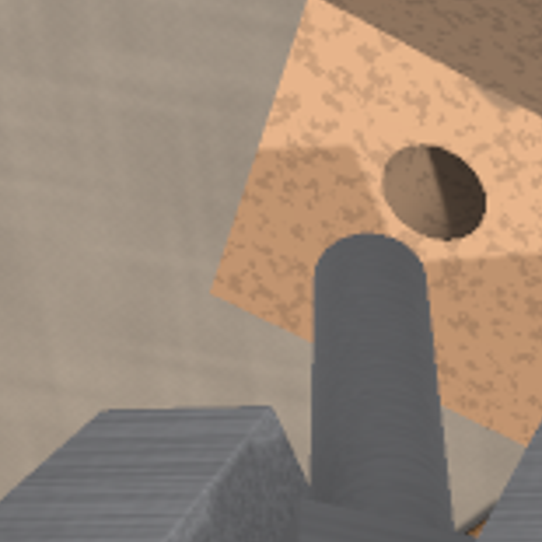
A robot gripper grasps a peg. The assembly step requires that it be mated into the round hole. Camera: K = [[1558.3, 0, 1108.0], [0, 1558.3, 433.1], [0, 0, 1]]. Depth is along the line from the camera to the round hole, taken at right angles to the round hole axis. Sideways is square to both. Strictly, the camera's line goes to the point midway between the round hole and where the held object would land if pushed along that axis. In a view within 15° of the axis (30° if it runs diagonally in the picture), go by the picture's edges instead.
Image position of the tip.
(371, 280)
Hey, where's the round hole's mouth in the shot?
(434, 193)
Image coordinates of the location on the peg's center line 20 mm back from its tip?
(377, 412)
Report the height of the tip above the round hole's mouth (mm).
11.1
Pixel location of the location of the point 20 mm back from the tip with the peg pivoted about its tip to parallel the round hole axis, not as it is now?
(233, 418)
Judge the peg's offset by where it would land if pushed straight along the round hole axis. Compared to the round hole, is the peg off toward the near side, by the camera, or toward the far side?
Toward the far side, 2.1 mm.
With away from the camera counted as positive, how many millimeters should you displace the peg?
-2.1 mm
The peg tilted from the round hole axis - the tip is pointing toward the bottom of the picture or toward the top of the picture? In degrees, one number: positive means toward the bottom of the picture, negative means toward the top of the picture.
-17.0
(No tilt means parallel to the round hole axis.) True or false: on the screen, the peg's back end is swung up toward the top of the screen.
False
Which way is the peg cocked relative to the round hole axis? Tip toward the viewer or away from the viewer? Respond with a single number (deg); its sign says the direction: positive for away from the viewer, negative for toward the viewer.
18.5
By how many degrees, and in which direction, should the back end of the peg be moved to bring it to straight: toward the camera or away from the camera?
18.5°, away from the camera
